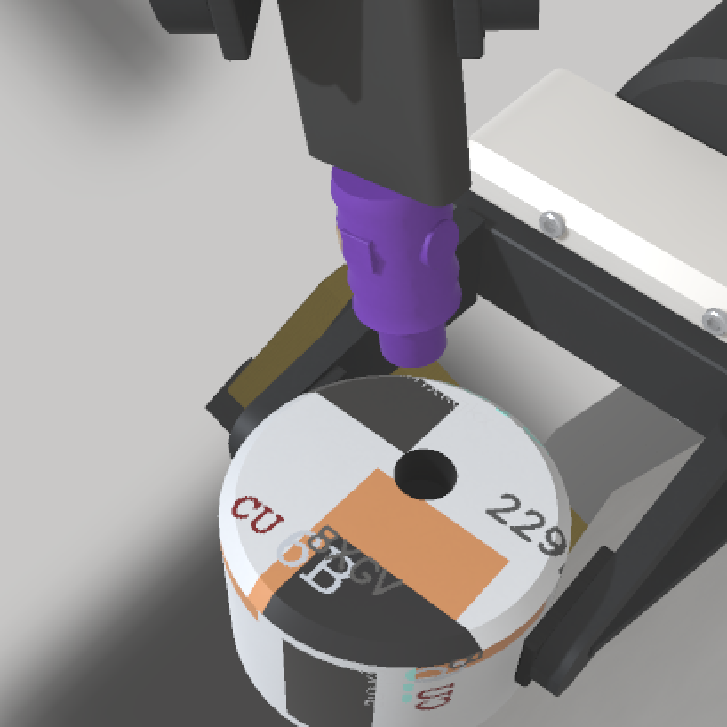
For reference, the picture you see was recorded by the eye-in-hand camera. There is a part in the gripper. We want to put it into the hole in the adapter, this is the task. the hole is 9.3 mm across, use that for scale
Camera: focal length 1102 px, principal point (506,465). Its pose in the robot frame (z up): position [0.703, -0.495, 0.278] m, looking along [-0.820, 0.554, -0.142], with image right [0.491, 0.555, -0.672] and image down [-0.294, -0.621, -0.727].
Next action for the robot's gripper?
Swing the part's back end 10° right and 4° toward the camera, pivoting on its tip. Shift the part 3 mm right and 2 mm away from the camera. Then push it straight in.

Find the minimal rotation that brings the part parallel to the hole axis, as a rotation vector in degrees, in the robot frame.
[-1, 11, 2]

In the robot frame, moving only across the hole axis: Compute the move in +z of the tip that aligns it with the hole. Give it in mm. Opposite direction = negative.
-2

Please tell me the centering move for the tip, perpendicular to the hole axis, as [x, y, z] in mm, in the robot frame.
[0.8, 3.5, -1.6]
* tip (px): (414,346)
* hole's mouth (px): (425,474)
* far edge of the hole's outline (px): (428,449)
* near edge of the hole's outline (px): (422,500)
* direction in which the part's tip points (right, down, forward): [0.04, 0.66, 0.75]
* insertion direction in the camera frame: [-0.13, 0.59, 0.79]
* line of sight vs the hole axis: 36°
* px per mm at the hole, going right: 6.9

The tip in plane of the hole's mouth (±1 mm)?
no
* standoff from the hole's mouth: 29 mm
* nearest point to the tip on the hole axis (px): (442,337)
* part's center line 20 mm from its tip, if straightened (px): (426,220)
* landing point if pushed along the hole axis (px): (401,483)
